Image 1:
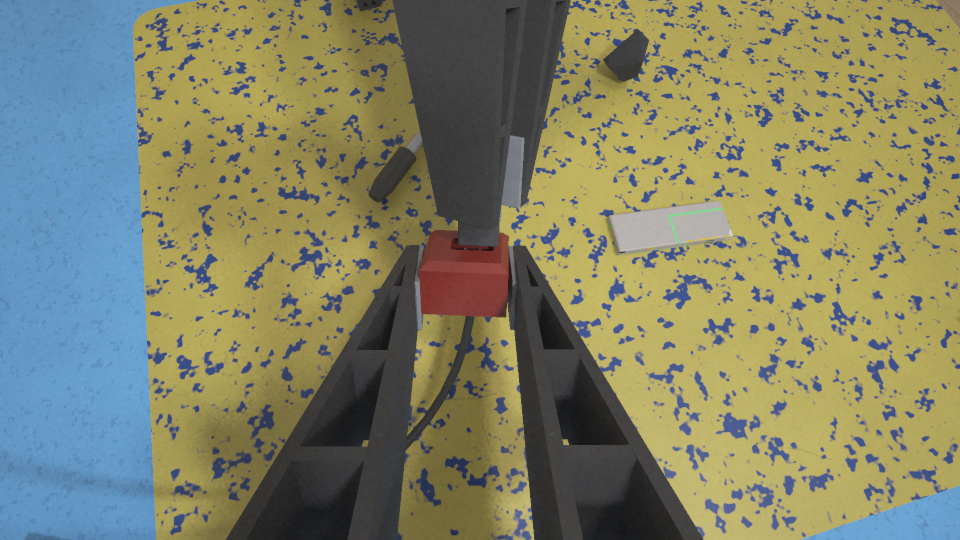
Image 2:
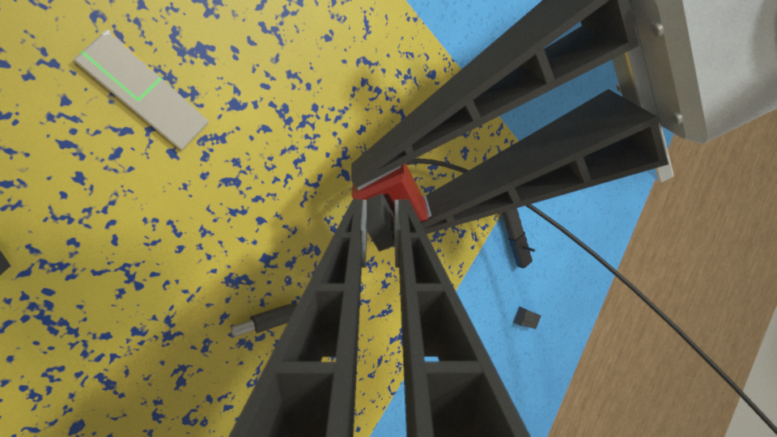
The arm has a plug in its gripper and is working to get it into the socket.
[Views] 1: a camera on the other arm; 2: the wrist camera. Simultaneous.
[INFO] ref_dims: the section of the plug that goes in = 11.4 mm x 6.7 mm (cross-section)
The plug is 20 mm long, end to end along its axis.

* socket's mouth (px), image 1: [472, 244]
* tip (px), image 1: [478, 241]
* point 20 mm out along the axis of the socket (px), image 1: [473, 177]
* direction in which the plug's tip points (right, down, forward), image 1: [-0.02, 0.87, 0.50]
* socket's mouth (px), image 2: [386, 208]
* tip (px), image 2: [380, 206]
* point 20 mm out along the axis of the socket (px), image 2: [386, 237]
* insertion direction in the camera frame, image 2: [-0.01, -0.54, 0.84]
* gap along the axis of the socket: 0 mm
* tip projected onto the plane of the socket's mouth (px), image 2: [380, 206]
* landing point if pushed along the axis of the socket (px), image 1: [478, 241]

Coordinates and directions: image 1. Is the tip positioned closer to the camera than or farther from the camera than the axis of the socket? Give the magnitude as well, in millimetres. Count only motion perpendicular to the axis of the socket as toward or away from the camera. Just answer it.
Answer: farther, 2 mm

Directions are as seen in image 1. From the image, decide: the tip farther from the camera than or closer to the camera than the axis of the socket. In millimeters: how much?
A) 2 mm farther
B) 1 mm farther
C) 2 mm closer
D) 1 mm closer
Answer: A

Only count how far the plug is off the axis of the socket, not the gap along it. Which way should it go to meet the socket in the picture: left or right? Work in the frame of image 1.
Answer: Left

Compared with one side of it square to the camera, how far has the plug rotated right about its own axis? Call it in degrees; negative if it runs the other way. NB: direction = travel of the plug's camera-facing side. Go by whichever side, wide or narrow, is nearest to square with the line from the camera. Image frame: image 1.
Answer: -4

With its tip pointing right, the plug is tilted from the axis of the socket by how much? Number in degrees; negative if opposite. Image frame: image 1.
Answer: 0

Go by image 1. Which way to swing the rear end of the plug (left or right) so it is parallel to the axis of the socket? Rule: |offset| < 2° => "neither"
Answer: neither

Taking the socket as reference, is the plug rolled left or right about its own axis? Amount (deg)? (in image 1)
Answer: left, 1°

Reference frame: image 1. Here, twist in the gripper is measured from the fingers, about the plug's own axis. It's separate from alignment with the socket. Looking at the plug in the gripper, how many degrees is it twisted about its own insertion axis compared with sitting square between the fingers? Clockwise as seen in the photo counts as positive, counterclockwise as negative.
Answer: -25°

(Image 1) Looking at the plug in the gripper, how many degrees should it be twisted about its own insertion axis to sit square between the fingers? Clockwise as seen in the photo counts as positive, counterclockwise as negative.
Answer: 25°
